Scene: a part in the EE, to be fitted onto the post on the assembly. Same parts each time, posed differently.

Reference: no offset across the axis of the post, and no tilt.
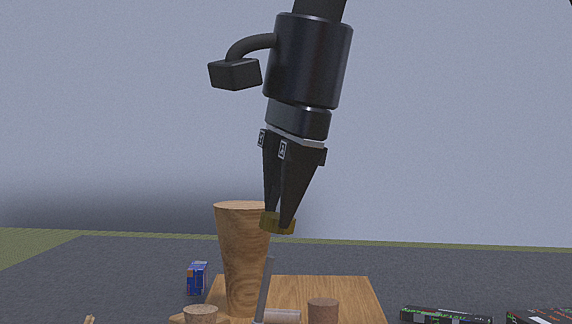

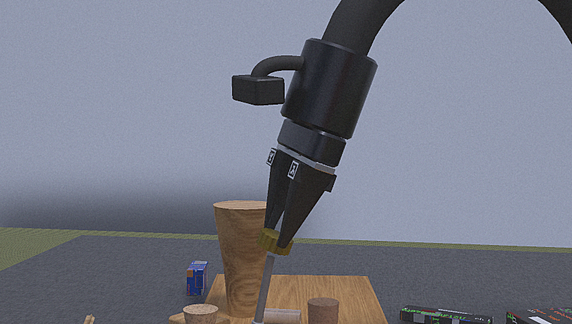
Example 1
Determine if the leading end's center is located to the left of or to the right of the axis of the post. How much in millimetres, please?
Right, 0.1 mm
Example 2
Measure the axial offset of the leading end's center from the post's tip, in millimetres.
7.5 mm

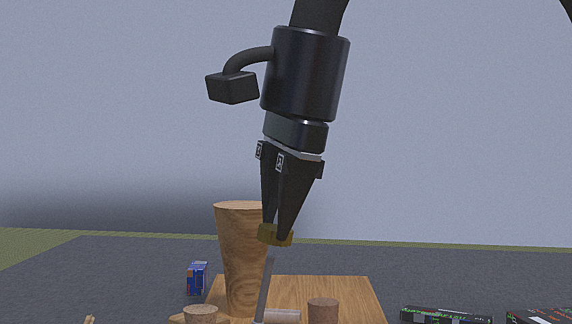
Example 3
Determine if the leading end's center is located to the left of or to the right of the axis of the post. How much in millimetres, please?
0.0 mm
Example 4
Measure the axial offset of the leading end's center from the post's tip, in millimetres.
15.2 mm

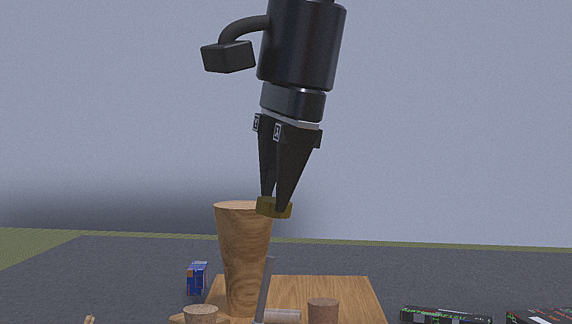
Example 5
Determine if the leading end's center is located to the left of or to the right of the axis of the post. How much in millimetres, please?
Left, 6.0 mm
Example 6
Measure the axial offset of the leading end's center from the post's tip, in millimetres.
41.8 mm

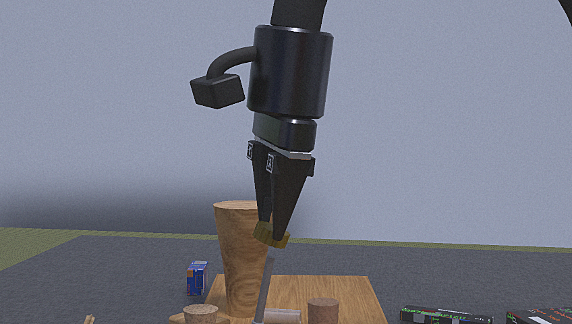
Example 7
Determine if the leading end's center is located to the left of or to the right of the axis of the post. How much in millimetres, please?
Left, 4.8 mm
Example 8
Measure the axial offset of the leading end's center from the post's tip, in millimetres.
15.0 mm

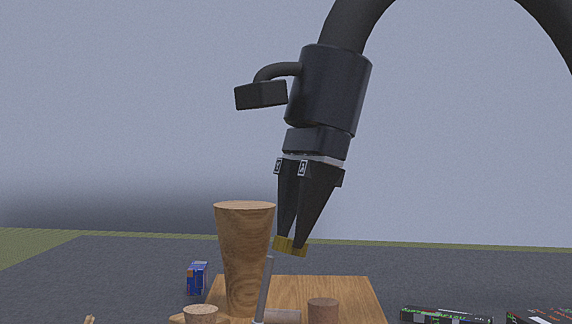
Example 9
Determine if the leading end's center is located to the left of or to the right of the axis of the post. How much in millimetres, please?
Right, 16.0 mm
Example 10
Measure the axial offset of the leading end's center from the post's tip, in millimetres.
5.2 mm

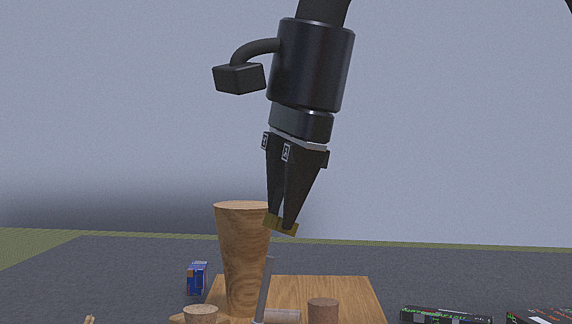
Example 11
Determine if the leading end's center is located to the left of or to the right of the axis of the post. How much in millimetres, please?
Right, 2.1 mm
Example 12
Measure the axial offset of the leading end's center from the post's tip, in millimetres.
23.8 mm

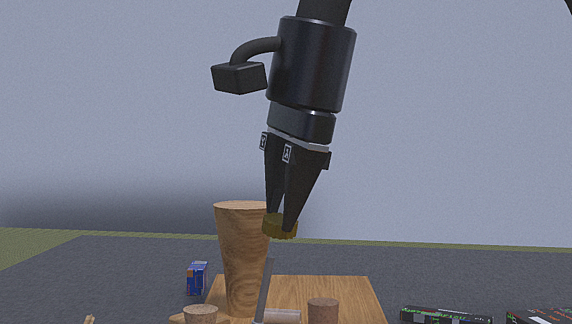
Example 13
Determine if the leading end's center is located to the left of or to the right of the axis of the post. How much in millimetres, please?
Right, 3.1 mm
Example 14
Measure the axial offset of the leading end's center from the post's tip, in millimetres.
24.7 mm
